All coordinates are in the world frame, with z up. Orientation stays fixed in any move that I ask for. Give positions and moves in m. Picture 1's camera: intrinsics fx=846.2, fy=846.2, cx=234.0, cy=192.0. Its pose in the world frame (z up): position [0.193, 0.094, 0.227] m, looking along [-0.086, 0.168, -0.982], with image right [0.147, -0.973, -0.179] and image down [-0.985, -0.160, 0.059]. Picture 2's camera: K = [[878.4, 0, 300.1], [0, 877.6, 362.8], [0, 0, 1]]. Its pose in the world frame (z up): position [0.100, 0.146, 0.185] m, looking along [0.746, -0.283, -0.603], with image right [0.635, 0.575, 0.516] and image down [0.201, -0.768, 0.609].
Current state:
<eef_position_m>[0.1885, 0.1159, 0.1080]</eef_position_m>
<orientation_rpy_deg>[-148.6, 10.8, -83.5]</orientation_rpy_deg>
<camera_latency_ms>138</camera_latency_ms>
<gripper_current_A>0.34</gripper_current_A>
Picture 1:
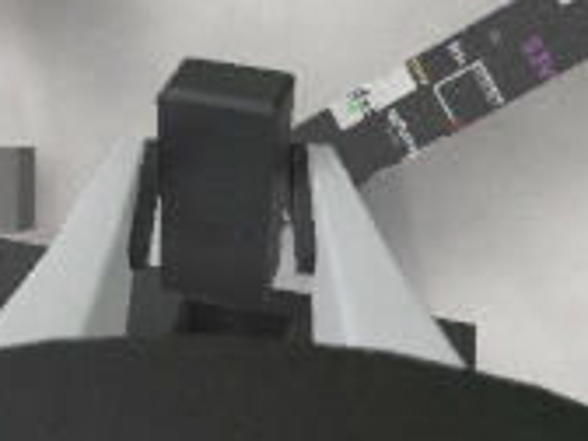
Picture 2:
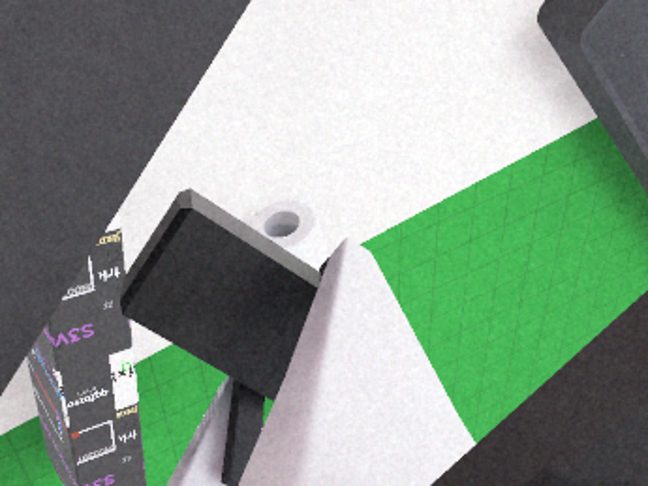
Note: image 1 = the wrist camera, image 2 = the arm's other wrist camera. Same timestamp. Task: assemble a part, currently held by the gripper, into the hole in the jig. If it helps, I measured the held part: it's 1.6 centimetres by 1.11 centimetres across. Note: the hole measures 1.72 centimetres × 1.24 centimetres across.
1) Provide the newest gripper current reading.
0.34 A
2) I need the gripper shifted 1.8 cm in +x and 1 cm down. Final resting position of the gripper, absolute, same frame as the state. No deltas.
[0.2065, 0.1159, 0.0980]
